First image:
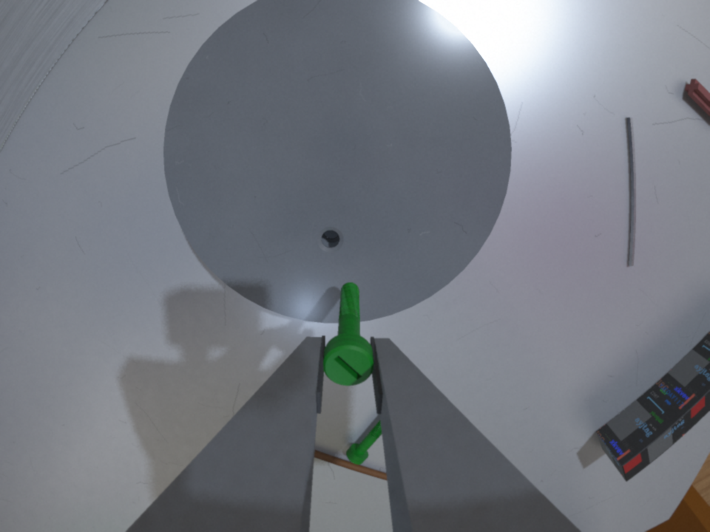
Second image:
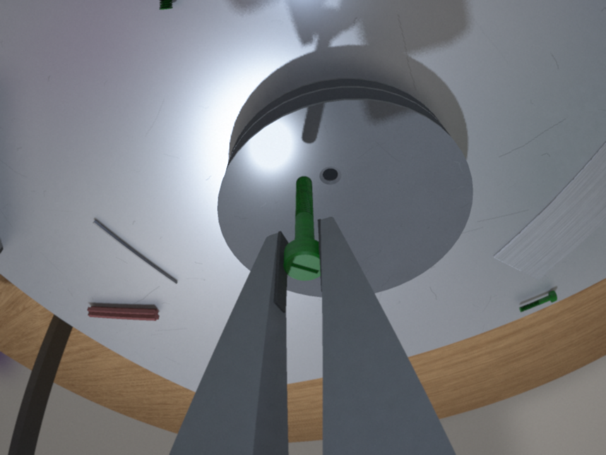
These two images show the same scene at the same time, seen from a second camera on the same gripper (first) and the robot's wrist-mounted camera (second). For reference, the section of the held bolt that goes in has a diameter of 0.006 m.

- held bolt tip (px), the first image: [350, 290]
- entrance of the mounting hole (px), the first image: [330, 239]
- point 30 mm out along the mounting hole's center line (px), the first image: [326, 265]
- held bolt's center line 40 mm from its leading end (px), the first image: [348, 363]
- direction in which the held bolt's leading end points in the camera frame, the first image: [0.00, -0.36, 0.93]
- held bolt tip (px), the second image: [304, 182]
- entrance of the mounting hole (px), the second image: [330, 175]
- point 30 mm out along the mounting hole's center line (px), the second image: [336, 225]
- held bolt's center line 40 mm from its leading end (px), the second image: [304, 263]
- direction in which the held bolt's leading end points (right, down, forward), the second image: [0.00, -0.65, 0.76]
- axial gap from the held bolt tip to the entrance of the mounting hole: 16.7 mm
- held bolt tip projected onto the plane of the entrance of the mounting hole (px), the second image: [303, 158]
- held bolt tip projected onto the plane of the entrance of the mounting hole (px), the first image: [349, 273]
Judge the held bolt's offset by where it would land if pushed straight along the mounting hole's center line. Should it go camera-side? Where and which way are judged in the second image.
No.
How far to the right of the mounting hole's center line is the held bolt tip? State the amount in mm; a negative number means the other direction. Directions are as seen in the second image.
-10.5
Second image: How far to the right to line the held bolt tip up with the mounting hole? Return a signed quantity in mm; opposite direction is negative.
10.5
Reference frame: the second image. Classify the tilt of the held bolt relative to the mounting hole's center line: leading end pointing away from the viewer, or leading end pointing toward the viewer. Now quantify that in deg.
away, 3.6°
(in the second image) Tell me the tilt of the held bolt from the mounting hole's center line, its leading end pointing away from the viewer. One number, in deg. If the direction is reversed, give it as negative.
3.6
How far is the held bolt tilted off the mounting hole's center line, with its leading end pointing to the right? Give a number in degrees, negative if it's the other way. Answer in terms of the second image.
-0.4
